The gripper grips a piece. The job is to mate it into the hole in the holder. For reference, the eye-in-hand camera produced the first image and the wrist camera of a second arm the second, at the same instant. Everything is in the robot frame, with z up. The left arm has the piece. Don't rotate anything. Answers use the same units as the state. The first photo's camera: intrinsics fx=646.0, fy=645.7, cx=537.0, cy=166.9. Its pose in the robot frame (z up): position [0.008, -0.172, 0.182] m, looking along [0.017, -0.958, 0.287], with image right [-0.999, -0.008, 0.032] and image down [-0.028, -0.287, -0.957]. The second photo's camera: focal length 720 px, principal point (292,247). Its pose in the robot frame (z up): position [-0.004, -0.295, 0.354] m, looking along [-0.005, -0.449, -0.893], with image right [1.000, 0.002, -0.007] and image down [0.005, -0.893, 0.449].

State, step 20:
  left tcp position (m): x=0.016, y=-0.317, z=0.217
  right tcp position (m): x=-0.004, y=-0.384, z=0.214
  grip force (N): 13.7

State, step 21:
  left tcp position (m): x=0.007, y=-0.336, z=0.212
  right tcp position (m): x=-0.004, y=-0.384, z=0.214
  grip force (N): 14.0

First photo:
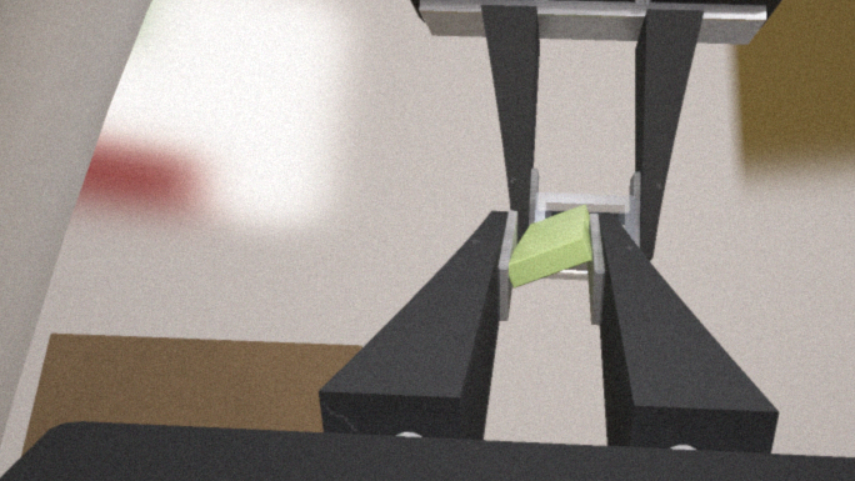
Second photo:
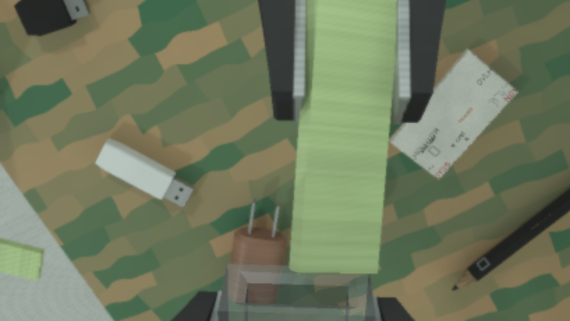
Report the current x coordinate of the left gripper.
0.007

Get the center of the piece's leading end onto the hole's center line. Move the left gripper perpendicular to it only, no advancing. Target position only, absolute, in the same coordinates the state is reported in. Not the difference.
x=0.000, y=-0.336, z=0.213

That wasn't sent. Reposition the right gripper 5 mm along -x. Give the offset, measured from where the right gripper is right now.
x=-0.005, y=0.000, z=0.000
